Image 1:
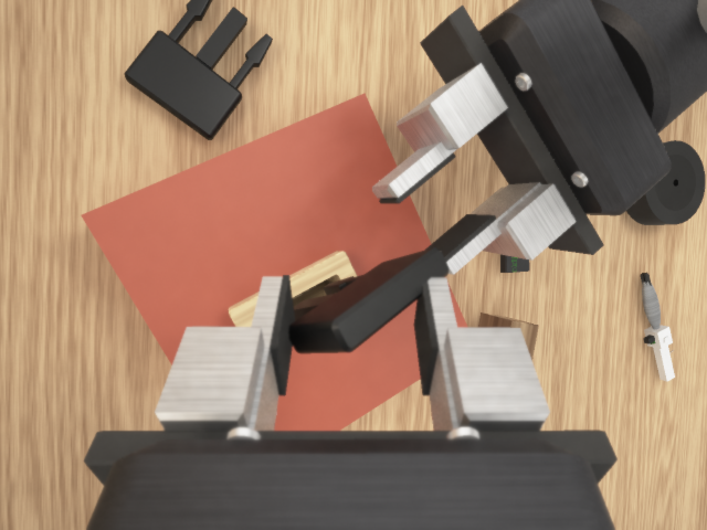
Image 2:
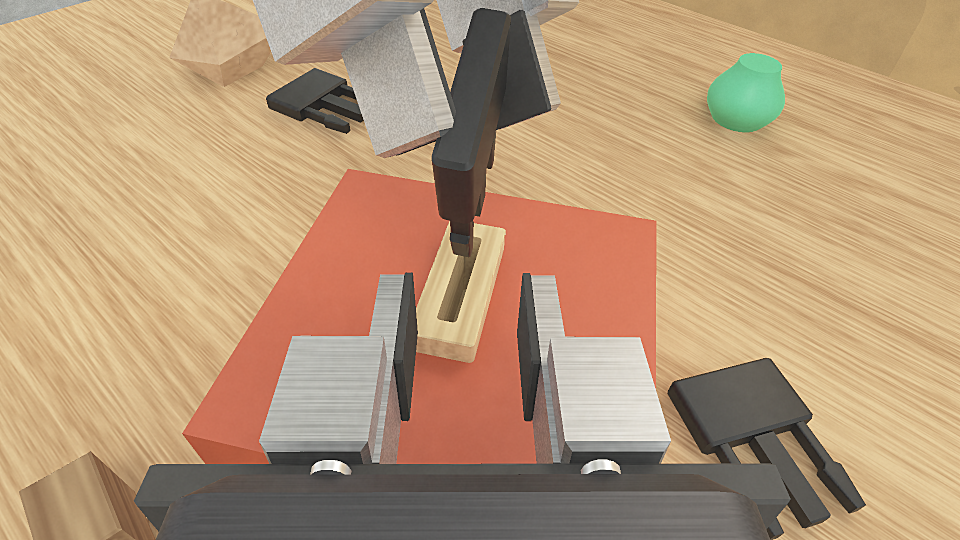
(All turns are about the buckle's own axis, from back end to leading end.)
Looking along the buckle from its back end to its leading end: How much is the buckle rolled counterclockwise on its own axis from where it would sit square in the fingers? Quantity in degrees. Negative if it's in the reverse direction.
34
